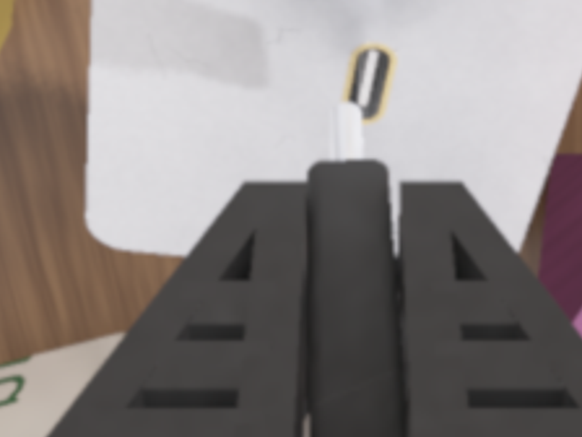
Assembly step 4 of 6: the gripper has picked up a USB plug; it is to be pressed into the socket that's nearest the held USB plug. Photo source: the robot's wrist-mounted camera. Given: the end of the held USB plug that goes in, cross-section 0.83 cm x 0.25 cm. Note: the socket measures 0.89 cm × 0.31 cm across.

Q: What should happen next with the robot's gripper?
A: Tilt the USB plug's back end 2° nearer to the camera, pivoting on its tip. Twist it 9° clockwise, as seen from its back end. Move the USB plug 2.0 mm to the right. Then slide it straight in.
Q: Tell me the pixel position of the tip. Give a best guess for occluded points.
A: (345, 134)
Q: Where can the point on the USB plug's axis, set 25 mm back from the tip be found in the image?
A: (355, 407)
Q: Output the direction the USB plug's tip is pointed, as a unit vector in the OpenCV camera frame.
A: [-0.03, -0.61, 0.79]
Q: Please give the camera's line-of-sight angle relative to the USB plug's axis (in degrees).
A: 47°
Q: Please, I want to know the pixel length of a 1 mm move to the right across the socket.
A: 11.1
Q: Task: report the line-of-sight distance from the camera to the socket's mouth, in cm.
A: 10.6 cm
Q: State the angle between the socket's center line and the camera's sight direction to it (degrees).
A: 43°
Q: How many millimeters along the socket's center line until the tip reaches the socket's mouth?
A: 6.5 mm
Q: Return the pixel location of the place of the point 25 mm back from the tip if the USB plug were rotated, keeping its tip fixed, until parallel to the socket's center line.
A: (343, 400)
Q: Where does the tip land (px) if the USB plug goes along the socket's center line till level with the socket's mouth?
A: (345, 82)
